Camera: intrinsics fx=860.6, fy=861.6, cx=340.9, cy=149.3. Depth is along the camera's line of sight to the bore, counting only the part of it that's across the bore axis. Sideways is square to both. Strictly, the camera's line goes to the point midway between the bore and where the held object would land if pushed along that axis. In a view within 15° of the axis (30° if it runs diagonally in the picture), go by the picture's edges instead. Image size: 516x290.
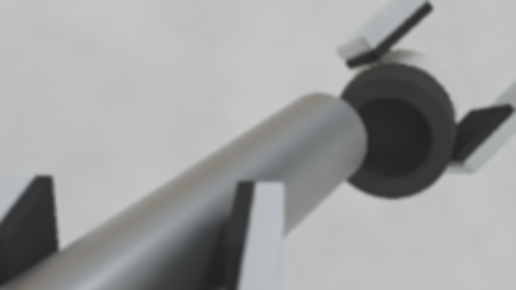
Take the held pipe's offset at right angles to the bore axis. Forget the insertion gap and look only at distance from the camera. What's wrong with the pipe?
Too close to the camera.
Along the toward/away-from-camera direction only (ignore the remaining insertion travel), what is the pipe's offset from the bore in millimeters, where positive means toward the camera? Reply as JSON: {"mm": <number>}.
{"mm": 2.2}
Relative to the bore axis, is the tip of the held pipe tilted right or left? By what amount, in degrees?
Right, 12 degrees
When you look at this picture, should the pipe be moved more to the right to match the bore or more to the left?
right
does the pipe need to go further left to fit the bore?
no
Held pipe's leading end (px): x=323, y=137
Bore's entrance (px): x=388, y=140
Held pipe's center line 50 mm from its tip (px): x=172, y=255
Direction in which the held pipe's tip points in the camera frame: [0.38, -0.32, 0.87]
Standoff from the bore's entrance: 17.5 mm
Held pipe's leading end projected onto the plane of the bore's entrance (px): x=338, y=108
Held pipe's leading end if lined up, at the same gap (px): x=378, y=172
